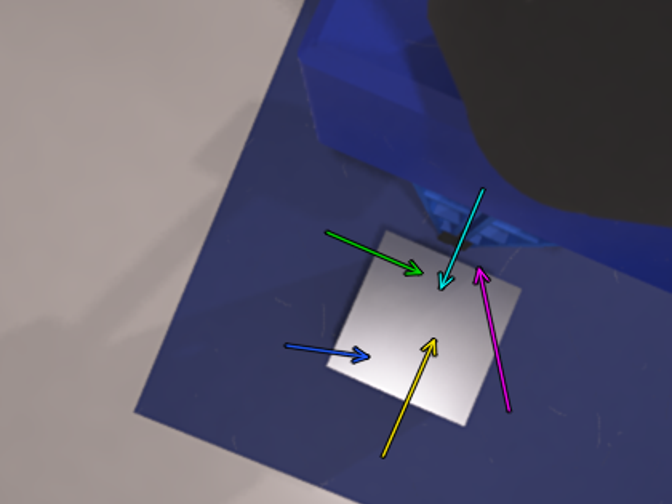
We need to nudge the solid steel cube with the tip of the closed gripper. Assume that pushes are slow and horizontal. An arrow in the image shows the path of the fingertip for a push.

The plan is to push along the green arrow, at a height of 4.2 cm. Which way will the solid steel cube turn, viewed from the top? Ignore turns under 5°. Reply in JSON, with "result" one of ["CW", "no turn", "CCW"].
{"result": "CW"}
